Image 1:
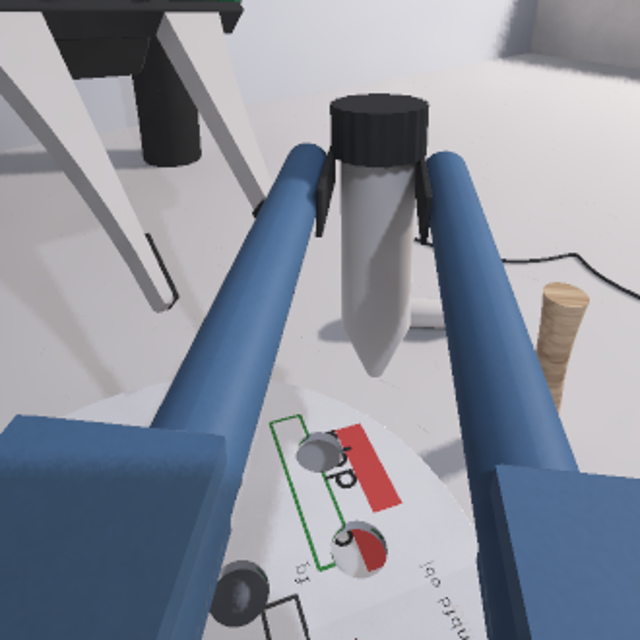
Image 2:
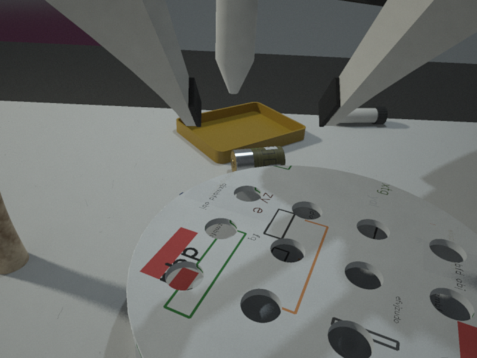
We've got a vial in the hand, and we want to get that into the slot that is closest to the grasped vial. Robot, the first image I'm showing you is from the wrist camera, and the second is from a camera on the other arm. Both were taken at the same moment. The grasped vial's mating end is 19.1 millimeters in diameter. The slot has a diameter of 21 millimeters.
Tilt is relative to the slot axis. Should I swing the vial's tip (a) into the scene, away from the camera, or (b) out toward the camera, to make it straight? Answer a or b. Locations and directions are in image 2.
b
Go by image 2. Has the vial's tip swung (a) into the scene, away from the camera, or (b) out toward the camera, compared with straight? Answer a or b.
a
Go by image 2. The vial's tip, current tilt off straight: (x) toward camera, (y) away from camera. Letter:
y
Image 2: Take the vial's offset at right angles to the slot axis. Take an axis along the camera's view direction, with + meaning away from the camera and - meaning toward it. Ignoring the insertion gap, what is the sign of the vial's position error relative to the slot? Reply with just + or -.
+
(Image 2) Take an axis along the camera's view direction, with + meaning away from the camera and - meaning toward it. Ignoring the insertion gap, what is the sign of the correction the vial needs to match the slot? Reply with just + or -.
-
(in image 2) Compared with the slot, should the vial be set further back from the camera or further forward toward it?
Further forward
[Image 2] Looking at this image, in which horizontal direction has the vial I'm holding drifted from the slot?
To the right.
